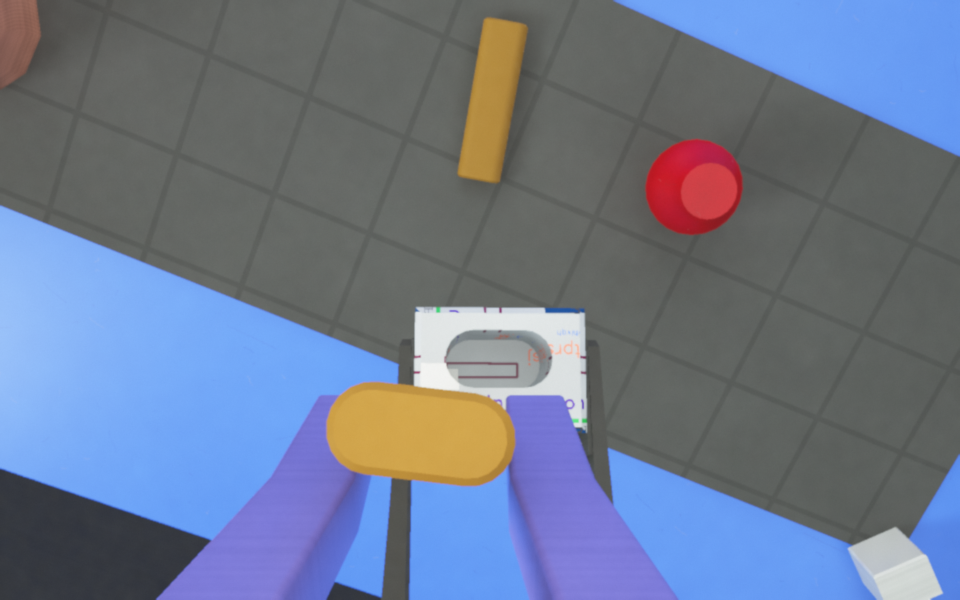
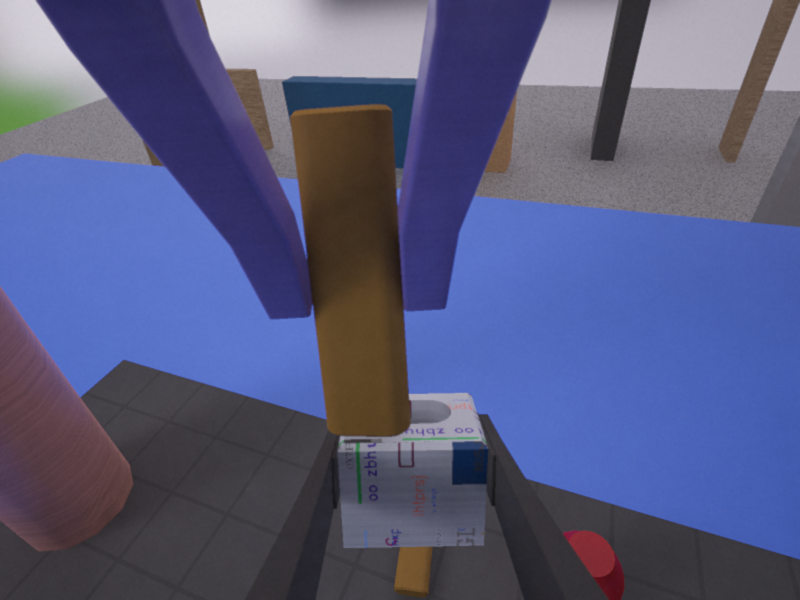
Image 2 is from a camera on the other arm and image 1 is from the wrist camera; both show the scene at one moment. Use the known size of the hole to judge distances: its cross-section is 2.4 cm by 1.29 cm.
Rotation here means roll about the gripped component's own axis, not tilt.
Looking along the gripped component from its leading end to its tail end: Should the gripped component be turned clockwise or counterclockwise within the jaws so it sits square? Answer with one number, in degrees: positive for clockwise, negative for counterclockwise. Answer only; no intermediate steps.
7
